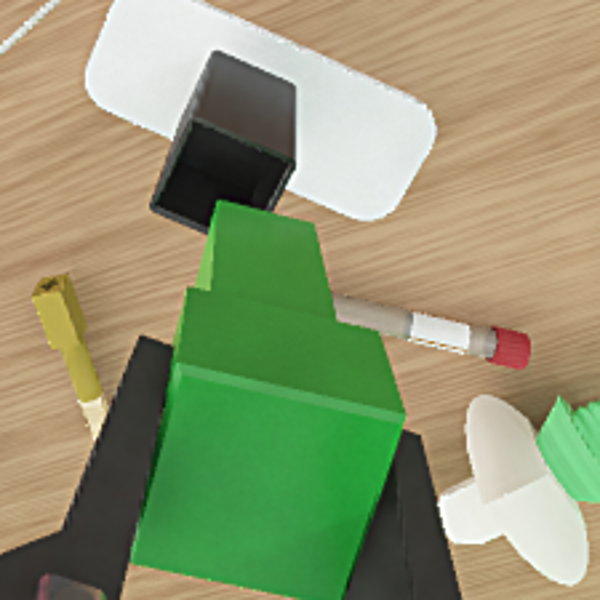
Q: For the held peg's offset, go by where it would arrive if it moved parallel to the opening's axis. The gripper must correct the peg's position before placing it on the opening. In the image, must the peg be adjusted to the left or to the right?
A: To the left
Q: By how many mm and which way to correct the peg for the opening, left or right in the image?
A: 10.2 mm left
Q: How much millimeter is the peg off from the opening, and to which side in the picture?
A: 10.2 mm to the right
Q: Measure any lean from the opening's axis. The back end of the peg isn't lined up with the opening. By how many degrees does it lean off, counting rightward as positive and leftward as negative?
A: +3°
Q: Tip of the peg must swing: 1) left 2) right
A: 2
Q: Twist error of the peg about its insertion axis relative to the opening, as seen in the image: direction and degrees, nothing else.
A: counterclockwise 10°
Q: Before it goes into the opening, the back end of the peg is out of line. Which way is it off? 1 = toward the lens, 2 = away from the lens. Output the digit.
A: 1
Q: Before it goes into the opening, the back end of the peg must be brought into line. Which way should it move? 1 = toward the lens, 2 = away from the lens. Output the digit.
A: 2
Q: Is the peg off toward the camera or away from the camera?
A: away from the camera
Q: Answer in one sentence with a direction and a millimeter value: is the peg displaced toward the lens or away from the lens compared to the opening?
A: It is displaced 5.1 mm away from the lens.
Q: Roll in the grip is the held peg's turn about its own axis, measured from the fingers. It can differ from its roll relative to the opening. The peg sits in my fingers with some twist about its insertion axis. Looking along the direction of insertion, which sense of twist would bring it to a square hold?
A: Clockwise
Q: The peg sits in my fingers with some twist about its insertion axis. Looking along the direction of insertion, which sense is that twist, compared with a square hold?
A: Counterclockwise
